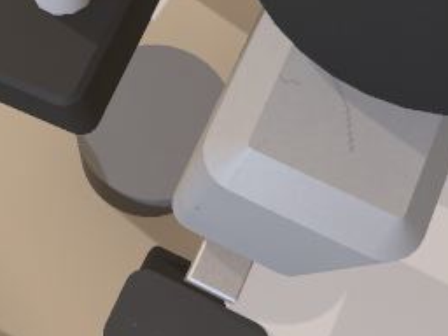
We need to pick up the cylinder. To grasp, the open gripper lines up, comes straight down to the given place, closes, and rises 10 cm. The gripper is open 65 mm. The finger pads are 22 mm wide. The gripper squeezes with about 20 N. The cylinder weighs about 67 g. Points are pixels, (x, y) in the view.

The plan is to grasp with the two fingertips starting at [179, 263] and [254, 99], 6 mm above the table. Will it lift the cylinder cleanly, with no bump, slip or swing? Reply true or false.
false
